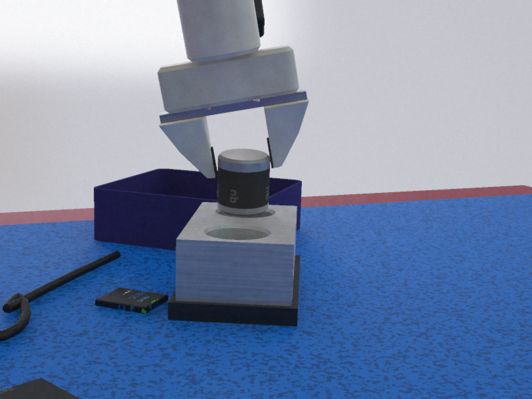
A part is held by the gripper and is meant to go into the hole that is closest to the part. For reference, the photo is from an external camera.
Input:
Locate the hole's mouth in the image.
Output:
(245, 211)
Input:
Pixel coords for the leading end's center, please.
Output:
(242, 208)
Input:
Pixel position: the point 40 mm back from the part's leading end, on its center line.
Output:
(244, 155)
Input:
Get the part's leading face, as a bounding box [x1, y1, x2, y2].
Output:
[219, 201, 265, 216]
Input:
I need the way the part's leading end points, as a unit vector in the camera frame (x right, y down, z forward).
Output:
[-0.03, 0.95, 0.30]
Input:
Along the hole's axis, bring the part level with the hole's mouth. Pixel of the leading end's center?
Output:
(242, 211)
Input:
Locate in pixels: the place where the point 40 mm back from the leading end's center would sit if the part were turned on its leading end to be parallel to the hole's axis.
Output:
(244, 154)
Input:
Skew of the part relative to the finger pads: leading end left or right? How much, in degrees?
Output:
Left, 11 degrees
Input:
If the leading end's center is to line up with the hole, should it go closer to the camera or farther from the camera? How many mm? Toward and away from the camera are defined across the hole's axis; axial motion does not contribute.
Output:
Hard to tell from this view: somewhere between 6.0 mm closer and 9.0 mm farther. I'd look again from closer, or from another side.
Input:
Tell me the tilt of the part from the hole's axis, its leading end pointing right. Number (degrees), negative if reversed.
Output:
0
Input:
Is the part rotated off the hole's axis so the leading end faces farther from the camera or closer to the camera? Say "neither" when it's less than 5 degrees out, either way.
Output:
Farther
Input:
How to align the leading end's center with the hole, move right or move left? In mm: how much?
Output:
Right, 2.1 mm
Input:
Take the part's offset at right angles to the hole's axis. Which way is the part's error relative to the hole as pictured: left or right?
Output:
Left
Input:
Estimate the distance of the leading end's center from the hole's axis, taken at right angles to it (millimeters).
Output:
2.5 mm
